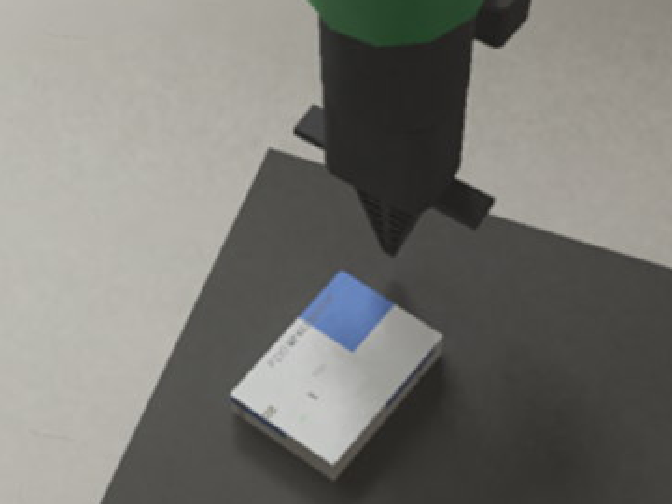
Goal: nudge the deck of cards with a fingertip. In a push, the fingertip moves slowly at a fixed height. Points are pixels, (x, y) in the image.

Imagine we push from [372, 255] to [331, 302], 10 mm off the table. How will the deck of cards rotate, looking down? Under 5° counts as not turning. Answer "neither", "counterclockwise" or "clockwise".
counterclockwise
